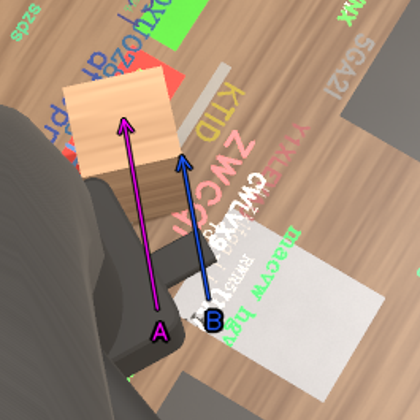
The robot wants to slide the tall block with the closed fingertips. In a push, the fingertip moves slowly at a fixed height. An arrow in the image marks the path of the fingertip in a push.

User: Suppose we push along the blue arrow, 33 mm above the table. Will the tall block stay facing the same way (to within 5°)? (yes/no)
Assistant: no
